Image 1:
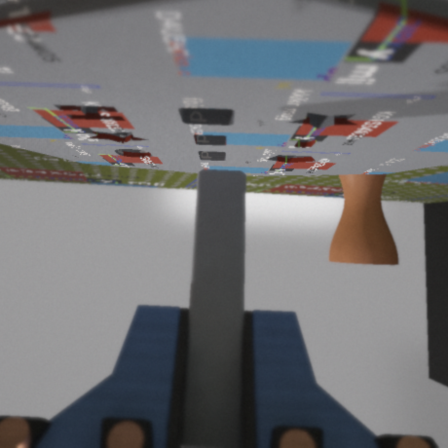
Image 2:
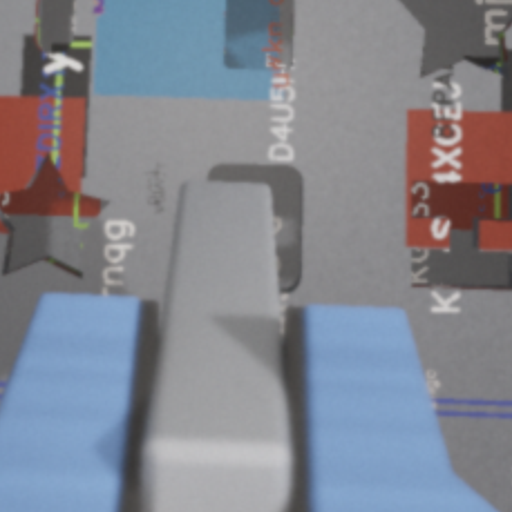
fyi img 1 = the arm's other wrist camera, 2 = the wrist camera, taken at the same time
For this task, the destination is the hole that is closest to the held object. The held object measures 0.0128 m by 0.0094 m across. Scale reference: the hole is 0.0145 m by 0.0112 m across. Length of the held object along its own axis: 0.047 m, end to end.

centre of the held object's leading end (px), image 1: (221, 181)
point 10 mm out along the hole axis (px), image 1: (205, 164)
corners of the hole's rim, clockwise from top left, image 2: (207, 162), (303, 165), (300, 294), (203, 290)
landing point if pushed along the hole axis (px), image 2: (224, 223)
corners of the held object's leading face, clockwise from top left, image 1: (202, 169), (241, 170), (239, 192), (203, 190)
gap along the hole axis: 13 mm
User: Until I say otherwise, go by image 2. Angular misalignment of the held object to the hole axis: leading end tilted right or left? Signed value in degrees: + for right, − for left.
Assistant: 0.5
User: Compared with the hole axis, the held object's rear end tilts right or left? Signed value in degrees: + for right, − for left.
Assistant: -0.5
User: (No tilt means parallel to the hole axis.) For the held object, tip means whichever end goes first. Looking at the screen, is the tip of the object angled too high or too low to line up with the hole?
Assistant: Too high
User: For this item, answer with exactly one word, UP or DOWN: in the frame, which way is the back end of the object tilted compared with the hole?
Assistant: DOWN
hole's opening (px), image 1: (207, 117)
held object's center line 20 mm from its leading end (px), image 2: (220, 331)
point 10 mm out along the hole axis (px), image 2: (255, 238)
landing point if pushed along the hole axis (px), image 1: (224, 118)
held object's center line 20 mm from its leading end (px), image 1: (217, 280)
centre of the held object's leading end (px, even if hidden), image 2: (223, 237)
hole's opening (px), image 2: (253, 227)
